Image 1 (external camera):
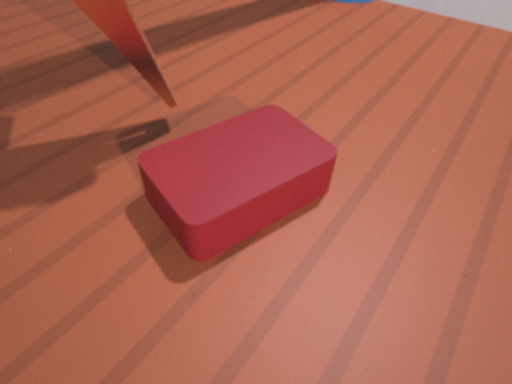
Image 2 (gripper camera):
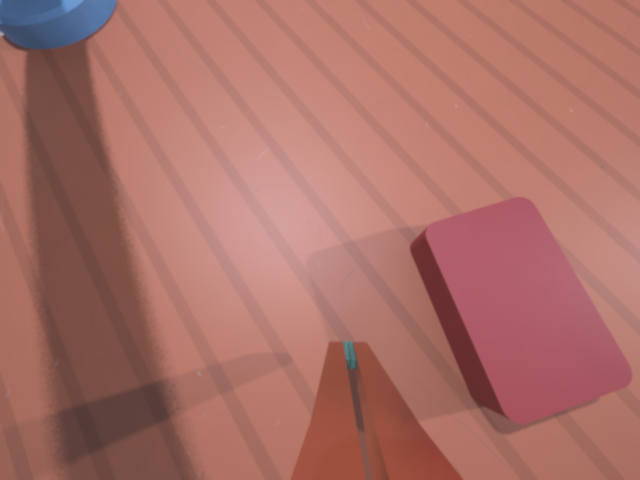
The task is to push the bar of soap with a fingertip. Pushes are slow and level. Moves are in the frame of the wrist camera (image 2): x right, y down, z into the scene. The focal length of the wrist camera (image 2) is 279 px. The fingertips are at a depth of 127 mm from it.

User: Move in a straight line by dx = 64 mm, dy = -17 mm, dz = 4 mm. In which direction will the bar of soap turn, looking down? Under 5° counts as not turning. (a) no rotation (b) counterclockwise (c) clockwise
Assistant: a

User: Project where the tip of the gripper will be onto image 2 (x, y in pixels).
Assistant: [482, 306]

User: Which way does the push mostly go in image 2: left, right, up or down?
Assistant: right

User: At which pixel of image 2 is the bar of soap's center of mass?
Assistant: [502, 299]

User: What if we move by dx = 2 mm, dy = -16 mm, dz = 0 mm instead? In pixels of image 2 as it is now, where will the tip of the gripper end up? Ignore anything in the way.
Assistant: [351, 311]
